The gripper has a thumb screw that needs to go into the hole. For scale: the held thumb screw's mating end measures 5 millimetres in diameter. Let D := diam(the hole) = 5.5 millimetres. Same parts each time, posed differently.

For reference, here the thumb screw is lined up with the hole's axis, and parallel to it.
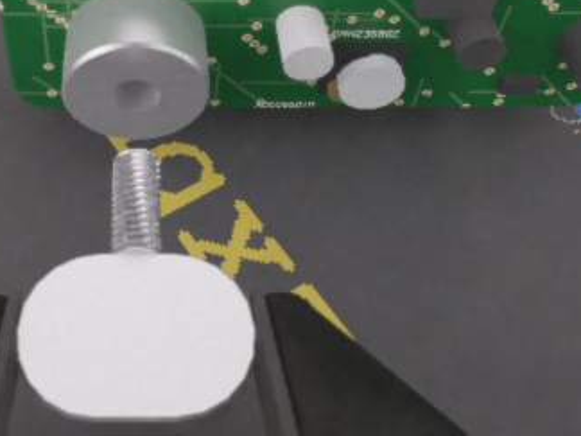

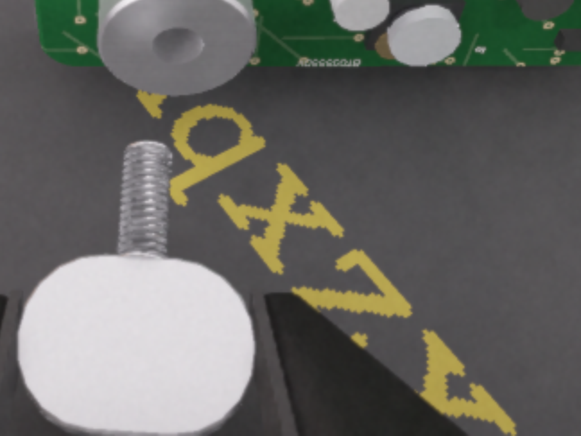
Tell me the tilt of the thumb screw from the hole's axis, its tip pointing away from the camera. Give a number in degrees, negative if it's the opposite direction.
-10

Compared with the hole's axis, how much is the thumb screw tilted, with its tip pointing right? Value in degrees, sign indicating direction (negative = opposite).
4

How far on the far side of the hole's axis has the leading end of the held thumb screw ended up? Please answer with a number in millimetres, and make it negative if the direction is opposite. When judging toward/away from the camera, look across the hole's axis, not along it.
6

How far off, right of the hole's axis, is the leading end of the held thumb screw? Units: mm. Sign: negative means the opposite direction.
-3
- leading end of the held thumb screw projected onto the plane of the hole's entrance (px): (147, 82)
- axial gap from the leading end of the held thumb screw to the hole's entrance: 9 mm

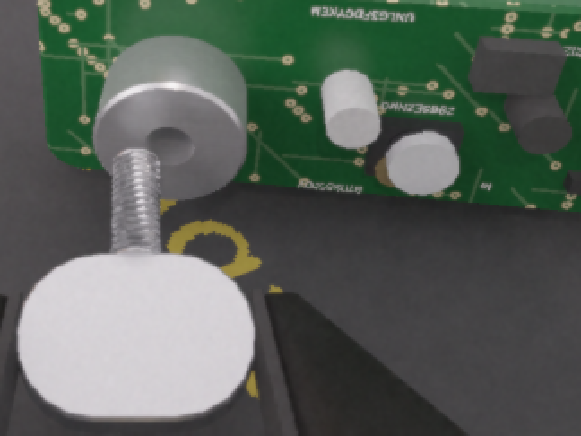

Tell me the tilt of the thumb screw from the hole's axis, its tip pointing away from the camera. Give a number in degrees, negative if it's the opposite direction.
-11

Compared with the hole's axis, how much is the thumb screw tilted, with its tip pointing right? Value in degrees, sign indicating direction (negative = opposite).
-8

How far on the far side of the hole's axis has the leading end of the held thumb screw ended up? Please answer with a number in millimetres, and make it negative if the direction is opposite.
0

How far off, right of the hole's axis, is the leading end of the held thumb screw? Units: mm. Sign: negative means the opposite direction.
-3
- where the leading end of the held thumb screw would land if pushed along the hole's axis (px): (139, 140)
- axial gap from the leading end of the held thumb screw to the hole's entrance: 3 mm

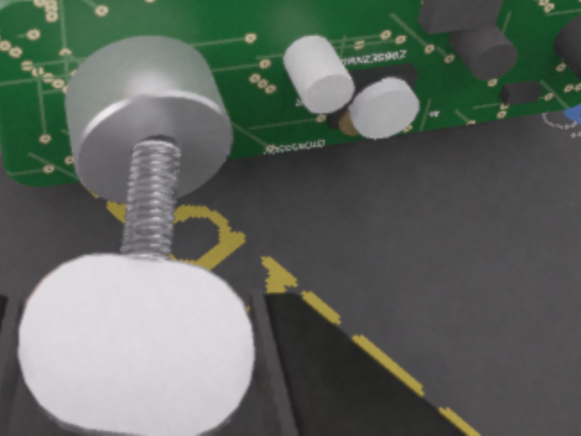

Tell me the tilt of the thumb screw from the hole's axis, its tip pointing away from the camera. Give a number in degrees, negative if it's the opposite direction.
-16

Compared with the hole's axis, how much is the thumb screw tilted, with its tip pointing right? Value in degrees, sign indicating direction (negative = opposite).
19

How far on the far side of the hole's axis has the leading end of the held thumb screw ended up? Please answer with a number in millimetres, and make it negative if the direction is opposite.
-2
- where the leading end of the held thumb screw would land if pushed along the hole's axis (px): (154, 142)
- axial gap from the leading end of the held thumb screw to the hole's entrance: 1 mm

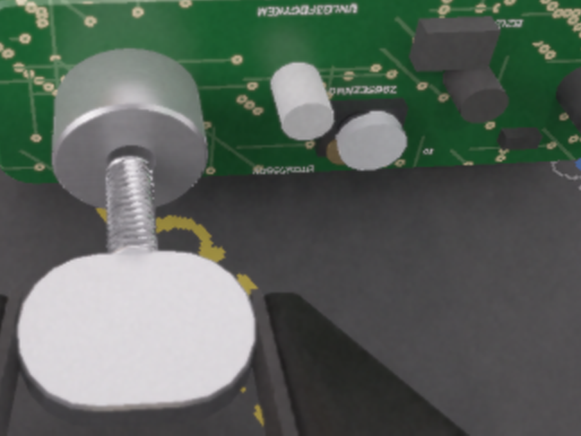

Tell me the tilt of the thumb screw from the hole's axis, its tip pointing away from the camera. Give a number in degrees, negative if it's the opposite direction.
0

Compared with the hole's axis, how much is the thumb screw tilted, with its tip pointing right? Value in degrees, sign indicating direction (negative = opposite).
0

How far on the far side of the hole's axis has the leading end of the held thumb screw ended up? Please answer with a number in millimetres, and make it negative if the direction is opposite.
0

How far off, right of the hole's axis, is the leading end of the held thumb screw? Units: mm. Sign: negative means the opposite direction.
0
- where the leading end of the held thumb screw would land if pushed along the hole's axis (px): (128, 163)
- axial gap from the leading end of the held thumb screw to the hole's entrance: 1 mm

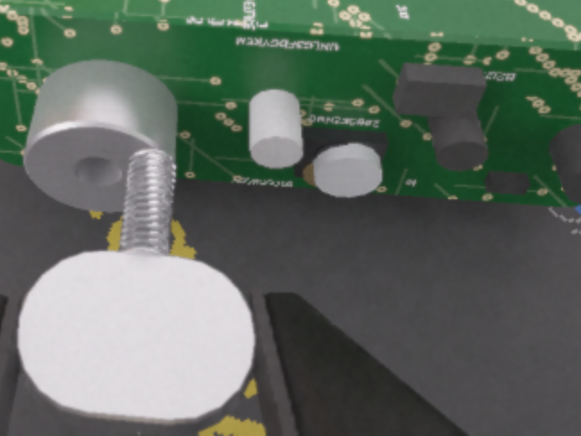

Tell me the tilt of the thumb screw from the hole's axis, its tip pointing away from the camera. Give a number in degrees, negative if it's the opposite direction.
0

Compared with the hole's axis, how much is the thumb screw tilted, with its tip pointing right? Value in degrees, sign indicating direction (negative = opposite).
0

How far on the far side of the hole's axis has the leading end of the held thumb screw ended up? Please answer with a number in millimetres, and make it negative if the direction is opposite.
-6

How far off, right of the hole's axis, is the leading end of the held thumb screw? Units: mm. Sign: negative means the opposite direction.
6
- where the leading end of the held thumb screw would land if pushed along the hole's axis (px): (153, 148)
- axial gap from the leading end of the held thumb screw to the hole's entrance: 2 mm

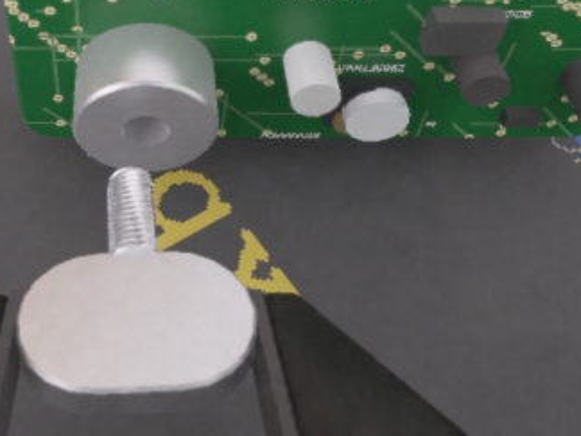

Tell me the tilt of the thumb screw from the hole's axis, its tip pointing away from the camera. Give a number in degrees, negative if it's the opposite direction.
15

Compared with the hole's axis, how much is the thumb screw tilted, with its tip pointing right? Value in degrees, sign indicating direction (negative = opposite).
-2

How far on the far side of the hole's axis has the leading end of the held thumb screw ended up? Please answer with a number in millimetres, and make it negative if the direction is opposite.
0

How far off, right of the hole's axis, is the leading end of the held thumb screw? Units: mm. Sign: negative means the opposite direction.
-2
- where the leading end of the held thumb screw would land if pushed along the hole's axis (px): (130, 132)
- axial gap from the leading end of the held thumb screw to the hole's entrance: 7 mm

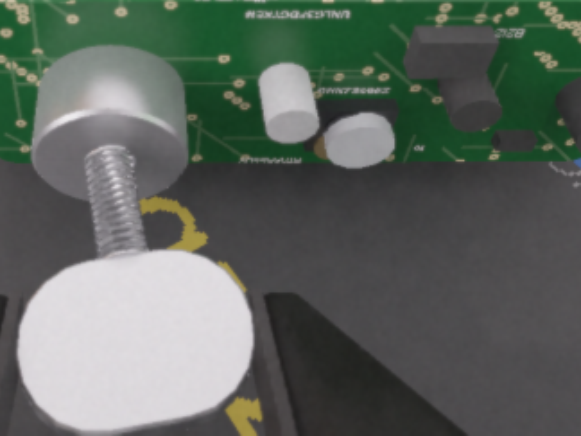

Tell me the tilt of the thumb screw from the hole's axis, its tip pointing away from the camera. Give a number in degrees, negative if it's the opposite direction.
-5

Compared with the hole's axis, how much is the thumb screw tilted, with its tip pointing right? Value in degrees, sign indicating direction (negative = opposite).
-9

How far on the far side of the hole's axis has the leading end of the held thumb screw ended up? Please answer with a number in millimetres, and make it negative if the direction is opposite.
-3

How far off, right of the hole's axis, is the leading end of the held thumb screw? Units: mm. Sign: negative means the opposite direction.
0
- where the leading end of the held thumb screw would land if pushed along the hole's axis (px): (108, 145)
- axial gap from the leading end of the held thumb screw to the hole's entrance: 2 mm
